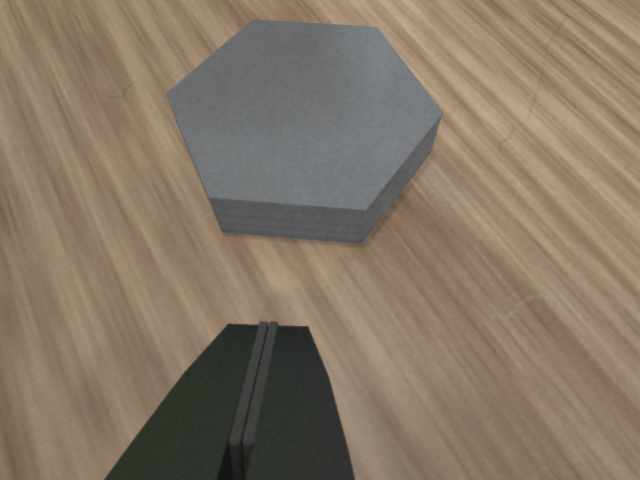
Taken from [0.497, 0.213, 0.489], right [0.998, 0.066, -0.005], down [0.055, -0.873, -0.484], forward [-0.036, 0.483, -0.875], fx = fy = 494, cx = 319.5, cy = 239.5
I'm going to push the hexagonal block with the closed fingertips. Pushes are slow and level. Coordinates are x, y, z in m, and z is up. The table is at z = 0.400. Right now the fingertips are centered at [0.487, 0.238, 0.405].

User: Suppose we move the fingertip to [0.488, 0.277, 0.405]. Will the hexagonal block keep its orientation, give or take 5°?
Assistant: Yes.
